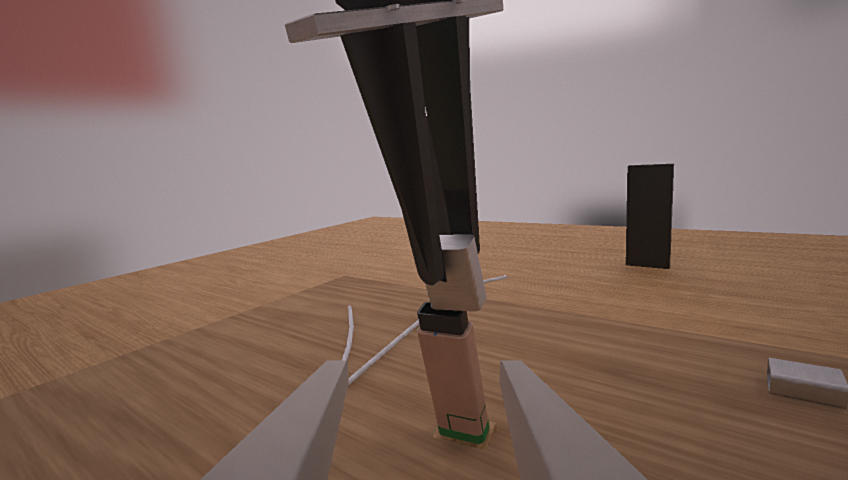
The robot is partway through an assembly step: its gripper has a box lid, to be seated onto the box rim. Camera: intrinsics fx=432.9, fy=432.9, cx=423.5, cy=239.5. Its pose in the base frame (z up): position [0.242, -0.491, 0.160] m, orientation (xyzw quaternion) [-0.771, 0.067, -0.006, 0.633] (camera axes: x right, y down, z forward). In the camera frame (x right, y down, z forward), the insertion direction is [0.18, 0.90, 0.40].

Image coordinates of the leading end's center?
(458, 302)

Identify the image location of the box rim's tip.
(441, 309)

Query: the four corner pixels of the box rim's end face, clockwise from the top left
(424, 301), (466, 305), (459, 318), (415, 313)

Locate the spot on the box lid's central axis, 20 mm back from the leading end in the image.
(450, 267)

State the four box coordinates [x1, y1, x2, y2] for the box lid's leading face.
[429, 293, 488, 312]

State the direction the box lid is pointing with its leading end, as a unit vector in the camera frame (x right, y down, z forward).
[0.23, 0.88, 0.42]

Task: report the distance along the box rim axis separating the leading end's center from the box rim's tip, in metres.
0.0024

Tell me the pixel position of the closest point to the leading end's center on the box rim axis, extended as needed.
(440, 305)

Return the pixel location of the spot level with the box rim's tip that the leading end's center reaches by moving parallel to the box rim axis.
(459, 306)

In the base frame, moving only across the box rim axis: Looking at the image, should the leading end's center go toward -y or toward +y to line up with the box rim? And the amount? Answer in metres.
0.0009 m +y

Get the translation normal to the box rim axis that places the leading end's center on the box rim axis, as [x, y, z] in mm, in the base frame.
[-9.2, 0.9, -1.0]

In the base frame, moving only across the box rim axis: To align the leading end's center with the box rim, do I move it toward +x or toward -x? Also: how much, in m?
0.0092 m -x

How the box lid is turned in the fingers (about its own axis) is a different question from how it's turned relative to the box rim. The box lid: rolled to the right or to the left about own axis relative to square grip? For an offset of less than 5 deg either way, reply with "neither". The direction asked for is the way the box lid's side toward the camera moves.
Right

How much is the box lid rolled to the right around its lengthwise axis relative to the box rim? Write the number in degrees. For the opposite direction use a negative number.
+1

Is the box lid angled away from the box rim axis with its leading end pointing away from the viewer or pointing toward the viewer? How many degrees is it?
2 deg away

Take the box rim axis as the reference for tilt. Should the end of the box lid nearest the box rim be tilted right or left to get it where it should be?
left

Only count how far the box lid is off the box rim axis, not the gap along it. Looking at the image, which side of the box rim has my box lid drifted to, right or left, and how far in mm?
Right, 9.3 mm

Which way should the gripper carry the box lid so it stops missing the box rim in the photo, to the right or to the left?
It should carry it to the left.

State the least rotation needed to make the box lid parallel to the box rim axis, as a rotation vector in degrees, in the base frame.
[-1, 4, 1]

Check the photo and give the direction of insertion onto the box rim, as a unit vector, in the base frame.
[0.13, 0.20, -0.97]
